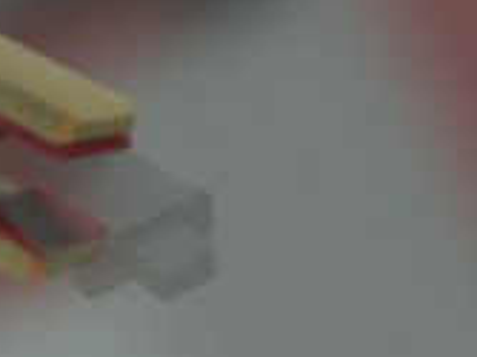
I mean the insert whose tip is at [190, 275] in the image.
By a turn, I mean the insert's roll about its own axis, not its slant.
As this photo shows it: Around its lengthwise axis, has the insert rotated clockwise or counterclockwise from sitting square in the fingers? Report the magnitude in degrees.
Counterclockwise, 22.3°
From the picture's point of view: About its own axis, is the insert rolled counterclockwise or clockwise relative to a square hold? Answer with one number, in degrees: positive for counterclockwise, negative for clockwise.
22.3
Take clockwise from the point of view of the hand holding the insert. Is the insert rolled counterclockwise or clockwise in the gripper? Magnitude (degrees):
Clockwise, 22.3°
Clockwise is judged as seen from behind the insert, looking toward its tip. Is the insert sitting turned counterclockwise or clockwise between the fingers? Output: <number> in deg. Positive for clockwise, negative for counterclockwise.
22.3
